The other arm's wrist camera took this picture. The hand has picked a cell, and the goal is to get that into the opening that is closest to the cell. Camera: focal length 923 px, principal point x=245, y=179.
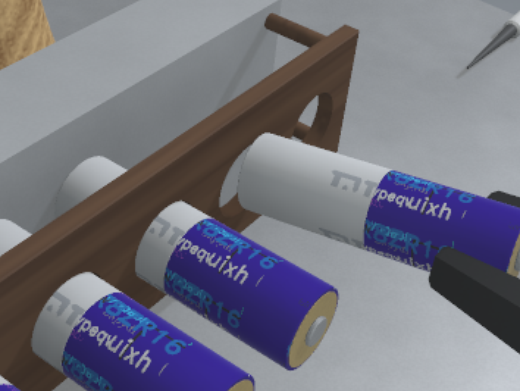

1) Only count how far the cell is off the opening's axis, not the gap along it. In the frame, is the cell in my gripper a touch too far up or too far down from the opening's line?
up
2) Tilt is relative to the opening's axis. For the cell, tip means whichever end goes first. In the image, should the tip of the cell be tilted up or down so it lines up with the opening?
up
